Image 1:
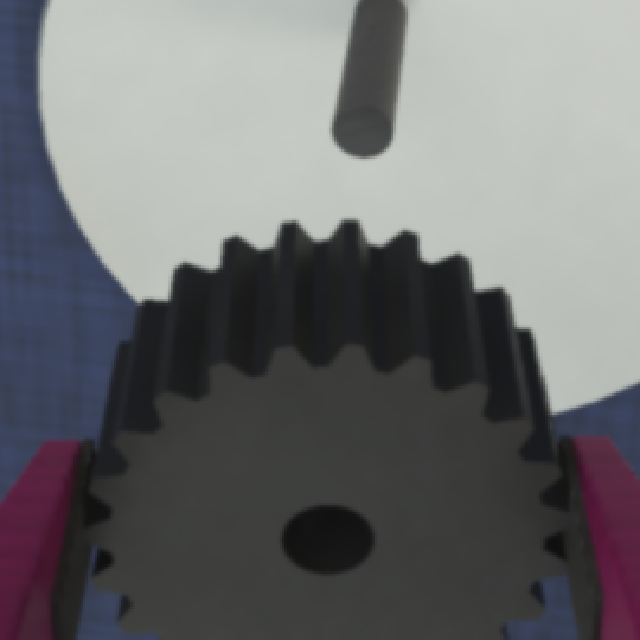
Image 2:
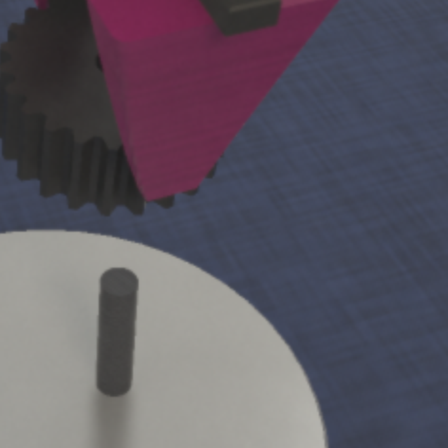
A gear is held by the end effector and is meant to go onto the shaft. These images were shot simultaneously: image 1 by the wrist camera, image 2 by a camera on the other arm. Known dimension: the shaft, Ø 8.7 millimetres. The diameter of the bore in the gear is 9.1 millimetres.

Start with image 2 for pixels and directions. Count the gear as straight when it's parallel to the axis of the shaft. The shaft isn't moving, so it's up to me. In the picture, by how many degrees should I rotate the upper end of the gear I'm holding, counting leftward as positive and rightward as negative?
2.9°
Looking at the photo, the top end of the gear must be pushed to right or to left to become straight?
left
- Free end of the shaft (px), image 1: (362, 131)
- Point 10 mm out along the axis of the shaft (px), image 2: (120, 248)
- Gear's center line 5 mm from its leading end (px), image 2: (112, 109)
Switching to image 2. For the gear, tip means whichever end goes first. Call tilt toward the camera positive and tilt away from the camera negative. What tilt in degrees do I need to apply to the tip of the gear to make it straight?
+6.0°
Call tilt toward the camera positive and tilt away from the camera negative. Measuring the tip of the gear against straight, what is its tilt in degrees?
-6.0°
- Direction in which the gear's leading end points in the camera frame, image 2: [-0.08, 0.81, 0.59]
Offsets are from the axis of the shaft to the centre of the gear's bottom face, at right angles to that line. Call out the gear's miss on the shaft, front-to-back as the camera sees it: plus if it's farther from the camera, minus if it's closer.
-2.0 mm
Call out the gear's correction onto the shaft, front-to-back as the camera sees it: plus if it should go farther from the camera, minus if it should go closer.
+2.0 mm
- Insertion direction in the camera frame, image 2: [-0.03, 0.87, 0.50]
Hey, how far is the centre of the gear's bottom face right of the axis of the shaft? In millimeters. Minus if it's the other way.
-3.4
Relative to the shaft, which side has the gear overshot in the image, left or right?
Left
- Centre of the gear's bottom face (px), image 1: (327, 399)
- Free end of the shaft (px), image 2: (119, 281)
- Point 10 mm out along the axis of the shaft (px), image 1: (355, 175)
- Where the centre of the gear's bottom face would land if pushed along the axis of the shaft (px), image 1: (364, 156)
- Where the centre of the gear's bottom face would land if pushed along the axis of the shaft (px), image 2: (103, 287)
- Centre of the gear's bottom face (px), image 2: (110, 127)
